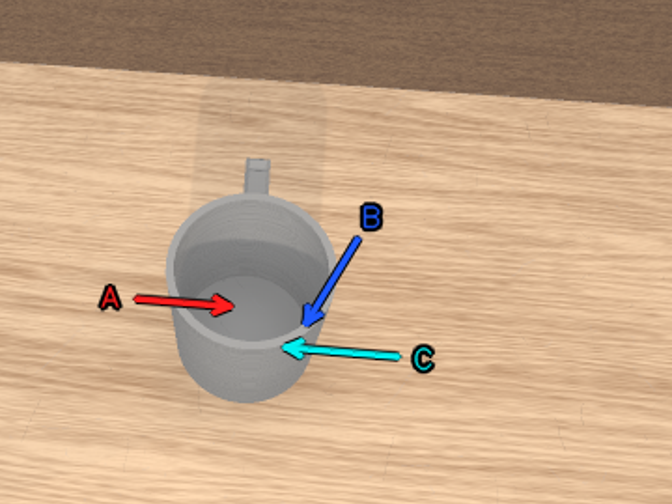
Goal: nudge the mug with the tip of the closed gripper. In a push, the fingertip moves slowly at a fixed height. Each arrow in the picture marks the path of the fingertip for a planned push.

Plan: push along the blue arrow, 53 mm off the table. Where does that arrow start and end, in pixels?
From (357, 239) to (306, 323)

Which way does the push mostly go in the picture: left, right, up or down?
down

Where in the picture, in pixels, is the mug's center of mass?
(247, 298)

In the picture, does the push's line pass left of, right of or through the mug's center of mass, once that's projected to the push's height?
Right of it

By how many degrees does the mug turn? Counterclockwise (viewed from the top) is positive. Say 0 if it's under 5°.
-42
